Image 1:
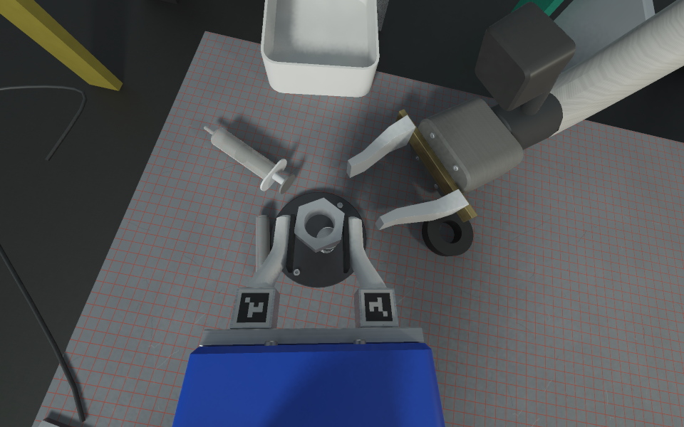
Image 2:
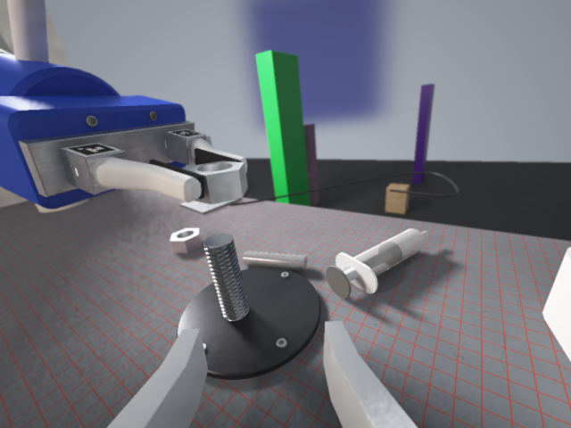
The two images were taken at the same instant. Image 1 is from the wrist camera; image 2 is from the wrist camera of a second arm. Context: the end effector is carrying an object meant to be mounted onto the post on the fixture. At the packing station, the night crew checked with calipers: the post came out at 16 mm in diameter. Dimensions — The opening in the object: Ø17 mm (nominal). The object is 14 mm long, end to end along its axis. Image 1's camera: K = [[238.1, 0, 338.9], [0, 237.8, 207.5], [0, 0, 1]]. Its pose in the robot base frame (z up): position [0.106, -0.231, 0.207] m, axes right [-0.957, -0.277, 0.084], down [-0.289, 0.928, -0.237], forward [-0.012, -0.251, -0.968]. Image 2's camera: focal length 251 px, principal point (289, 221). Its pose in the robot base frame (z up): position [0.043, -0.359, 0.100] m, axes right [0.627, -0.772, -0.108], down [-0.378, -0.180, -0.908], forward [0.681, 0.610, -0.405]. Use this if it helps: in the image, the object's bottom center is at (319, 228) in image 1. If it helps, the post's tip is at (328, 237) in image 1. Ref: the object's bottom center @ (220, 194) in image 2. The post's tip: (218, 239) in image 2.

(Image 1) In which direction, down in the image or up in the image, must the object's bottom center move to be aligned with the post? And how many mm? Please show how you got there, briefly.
Bottom at (319, 228), post at (328, 237)
Gap along the axis ≈ 23.2 mm
Pushed straight on, it lands at (319, 233)
Its miss has a component of 4.5 px up in the image
Scale that way ≈ 1.44 px/mm
Offset = 4.5 / 1.44 = 3.1 mm
Answer: Down, 3.1 mm
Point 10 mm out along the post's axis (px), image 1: (328, 236)
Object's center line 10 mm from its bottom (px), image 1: (319, 224)
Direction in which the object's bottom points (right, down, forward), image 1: [-0.08, 0.29, 0.95]
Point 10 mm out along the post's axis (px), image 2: (213, 222)
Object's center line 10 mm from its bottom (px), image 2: (216, 174)
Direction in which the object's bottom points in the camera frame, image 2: [0.05, 0.90, 0.42]
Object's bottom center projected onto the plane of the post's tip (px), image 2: (229, 234)

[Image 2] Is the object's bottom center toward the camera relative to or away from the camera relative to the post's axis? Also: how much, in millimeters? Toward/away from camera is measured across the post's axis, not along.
Away, 2.3 mm

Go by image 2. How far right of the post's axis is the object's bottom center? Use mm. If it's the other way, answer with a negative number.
+6.3

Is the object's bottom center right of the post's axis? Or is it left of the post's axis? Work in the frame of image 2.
Right
